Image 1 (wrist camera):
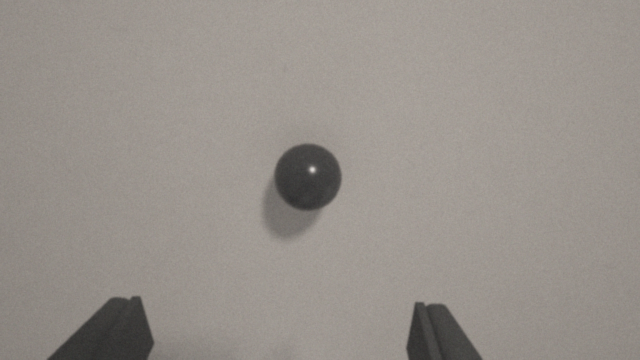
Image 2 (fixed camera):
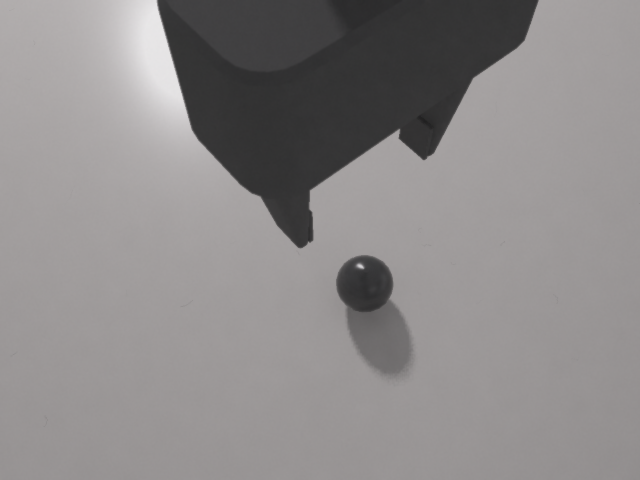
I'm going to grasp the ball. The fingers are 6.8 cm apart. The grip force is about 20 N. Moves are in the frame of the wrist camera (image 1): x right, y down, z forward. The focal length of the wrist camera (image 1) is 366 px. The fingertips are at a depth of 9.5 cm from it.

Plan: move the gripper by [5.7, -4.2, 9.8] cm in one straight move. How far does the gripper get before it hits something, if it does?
About 8.8 cm

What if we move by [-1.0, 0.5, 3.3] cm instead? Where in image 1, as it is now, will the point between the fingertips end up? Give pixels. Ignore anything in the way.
[262, 301]

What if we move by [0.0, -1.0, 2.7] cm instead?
[289, 260]

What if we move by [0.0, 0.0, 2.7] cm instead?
[288, 291]

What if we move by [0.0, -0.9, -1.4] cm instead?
[272, 307]

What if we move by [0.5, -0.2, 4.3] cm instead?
[305, 273]

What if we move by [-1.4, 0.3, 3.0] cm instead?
[248, 298]

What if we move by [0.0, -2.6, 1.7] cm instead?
[285, 214]
